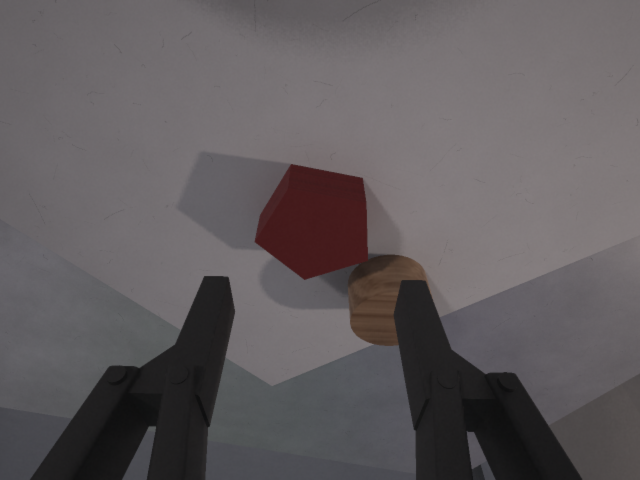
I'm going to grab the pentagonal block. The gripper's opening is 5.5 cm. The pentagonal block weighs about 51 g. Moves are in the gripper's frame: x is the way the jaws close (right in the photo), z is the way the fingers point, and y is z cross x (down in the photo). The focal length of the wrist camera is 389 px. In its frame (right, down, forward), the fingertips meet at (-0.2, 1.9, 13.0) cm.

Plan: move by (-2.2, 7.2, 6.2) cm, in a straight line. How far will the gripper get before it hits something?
All the way

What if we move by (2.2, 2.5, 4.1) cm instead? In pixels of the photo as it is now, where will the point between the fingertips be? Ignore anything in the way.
(363, 265)

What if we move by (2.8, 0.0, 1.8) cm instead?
(389, 260)

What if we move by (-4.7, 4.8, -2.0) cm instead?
(187, 419)

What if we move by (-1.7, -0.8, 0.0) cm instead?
(263, 279)

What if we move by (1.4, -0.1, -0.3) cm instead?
(357, 302)

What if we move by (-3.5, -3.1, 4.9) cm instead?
(225, 140)

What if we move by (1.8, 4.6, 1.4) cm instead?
(354, 342)

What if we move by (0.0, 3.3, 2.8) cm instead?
(314, 297)
